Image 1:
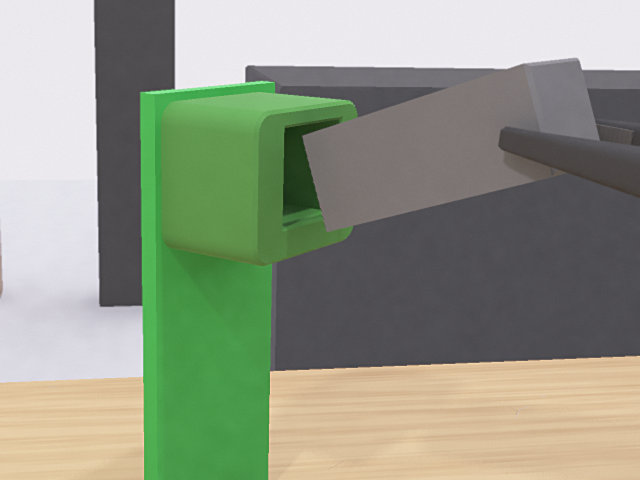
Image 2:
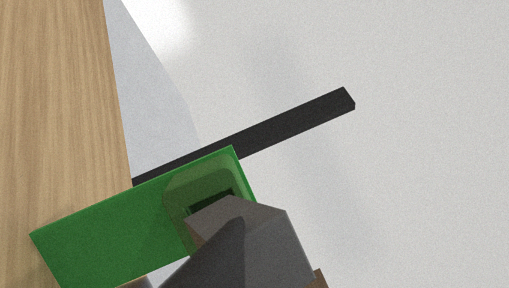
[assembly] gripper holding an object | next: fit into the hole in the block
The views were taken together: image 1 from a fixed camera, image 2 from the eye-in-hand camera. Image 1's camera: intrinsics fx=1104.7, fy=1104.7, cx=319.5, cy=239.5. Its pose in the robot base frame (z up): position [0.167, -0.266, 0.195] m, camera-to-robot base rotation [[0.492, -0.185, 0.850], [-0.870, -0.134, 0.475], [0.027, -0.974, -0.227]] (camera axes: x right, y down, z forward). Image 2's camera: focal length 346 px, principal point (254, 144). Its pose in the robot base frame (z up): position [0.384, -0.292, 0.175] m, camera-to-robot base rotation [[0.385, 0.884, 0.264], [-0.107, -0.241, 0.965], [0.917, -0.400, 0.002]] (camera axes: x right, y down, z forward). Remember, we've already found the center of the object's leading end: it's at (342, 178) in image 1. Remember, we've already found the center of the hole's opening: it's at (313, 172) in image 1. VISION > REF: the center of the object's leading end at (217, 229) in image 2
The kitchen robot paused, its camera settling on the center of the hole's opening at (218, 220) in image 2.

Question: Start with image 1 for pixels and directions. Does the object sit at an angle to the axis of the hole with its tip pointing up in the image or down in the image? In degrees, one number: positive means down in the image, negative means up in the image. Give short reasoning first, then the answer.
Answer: Tip at (342, 178)
50 mm back along its center line: (470, 141)
If it were straight, that would be at (483, 198)
The difference has a component of 53.4 px up in the image
At about 3.41 px/mm, that's 53.4 / 3.41 = 15.7 mm
Its tail end leans asin(15.7 / 50) = 18° that way, so its tip points down in the image
Answer: 18
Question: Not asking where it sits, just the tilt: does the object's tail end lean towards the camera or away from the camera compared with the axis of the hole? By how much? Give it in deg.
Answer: 10° towards
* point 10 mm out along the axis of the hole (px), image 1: (339, 176)
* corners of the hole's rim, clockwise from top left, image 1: (286, 128), (341, 119), (338, 212), (284, 228)
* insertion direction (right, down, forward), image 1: [-0.83, -0.15, 0.54]
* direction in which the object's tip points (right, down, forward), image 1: [-0.73, 0.18, 0.66]
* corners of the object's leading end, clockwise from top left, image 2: (185, 219), (227, 197), (246, 237), (206, 262)
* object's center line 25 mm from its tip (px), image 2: (228, 237)
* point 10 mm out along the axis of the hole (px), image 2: (217, 226)
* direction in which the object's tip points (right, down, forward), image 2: [-0.35, 0.06, 0.94]
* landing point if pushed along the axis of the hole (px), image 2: (217, 222)
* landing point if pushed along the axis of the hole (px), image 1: (315, 174)
